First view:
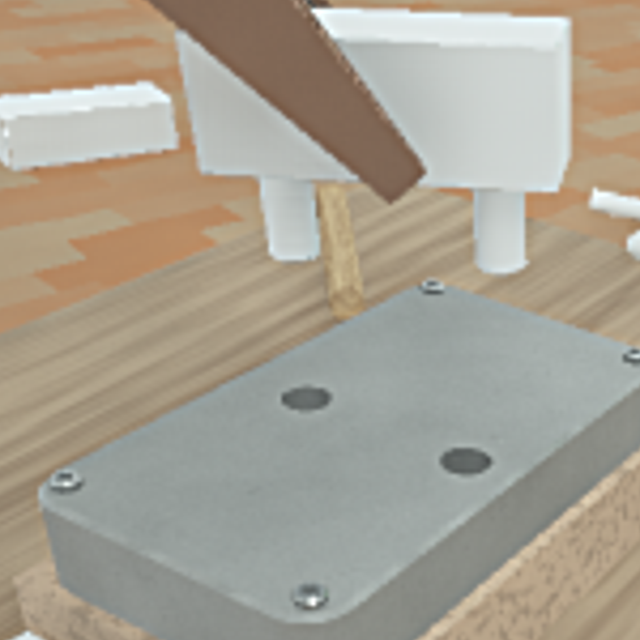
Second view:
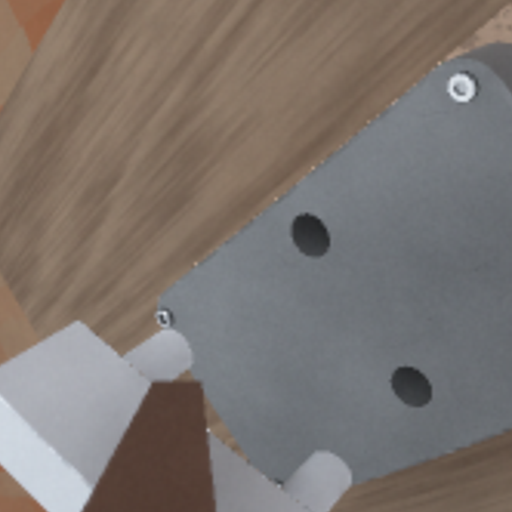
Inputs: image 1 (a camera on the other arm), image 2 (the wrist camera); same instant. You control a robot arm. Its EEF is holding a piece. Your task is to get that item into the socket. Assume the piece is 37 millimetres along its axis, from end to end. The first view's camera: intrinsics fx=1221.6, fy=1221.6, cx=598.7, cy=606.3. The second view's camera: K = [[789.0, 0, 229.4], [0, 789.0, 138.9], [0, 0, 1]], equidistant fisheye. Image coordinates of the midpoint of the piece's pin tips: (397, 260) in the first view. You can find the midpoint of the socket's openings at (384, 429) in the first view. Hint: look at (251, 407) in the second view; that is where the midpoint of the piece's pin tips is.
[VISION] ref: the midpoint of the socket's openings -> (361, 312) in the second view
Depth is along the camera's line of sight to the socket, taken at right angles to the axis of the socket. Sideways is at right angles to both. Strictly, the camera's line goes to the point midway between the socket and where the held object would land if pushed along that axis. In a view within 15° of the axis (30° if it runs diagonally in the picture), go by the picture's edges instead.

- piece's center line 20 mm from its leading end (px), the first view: (387, 140)
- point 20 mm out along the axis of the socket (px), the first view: (381, 325)
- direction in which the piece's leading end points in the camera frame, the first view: [-0.02, 0.79, 0.62]
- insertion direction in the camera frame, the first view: [-0.08, 0.78, 0.61]
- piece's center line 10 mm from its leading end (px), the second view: (216, 438)
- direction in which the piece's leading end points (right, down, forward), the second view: [0.60, -0.28, 0.75]
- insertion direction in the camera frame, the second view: [0.65, -0.26, 0.71]
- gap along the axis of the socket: 28.3 mm
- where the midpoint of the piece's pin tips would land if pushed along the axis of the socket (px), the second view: (341, 337)
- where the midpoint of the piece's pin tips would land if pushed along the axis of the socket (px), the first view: (400, 407)

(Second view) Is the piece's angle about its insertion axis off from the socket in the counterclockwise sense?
Yes.

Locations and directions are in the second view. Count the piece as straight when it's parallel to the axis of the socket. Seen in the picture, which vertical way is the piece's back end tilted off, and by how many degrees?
Down, 3°

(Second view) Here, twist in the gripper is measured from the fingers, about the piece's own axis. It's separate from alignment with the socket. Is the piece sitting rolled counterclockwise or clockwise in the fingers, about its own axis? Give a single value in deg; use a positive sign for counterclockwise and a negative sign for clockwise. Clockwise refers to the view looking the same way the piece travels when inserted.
-21

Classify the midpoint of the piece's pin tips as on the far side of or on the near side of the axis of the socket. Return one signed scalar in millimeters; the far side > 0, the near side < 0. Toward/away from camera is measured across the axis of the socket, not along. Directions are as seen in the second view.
8.4

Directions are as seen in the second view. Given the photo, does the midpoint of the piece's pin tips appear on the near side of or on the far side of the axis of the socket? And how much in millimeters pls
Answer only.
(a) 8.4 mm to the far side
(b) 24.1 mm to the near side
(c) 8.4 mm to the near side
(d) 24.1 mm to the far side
a
